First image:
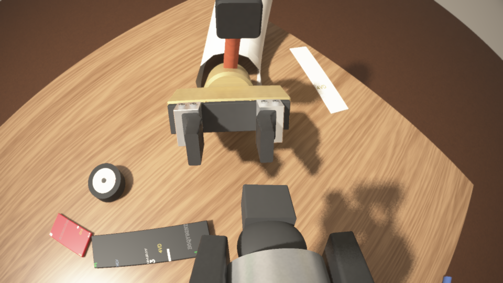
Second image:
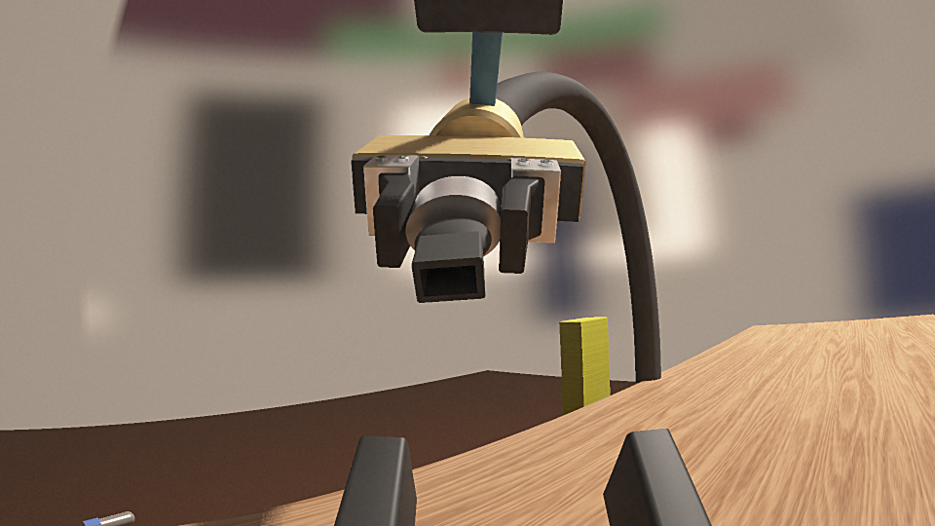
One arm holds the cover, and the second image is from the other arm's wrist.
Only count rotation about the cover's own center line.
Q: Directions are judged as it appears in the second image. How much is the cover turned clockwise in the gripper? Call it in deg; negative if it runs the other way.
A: -6
